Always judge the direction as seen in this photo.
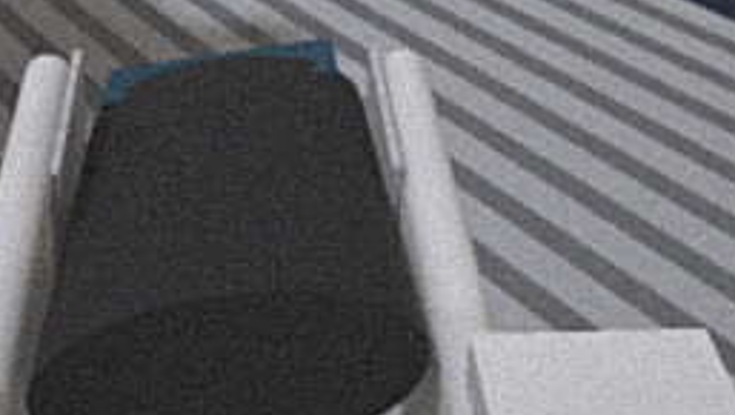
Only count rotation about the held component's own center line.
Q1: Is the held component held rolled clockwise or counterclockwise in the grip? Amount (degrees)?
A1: counterclockwise, 8°
